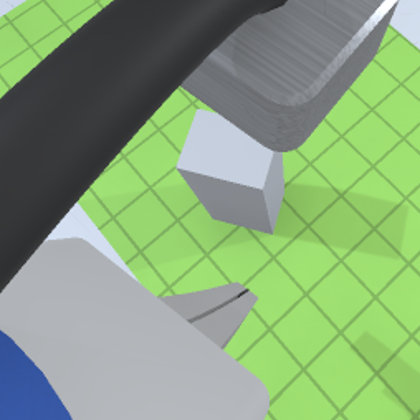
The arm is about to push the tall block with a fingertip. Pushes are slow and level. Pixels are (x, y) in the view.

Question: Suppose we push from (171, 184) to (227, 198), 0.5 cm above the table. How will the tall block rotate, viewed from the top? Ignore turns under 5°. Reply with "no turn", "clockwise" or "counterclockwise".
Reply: no turn
